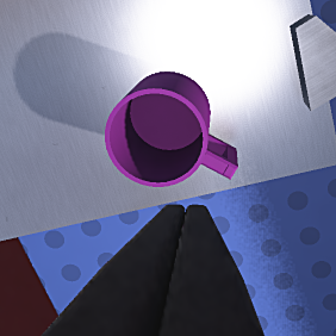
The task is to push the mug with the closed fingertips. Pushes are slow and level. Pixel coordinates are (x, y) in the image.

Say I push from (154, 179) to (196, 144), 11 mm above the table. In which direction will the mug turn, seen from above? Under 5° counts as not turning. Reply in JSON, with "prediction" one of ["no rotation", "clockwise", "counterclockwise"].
{"prediction": "counterclockwise"}
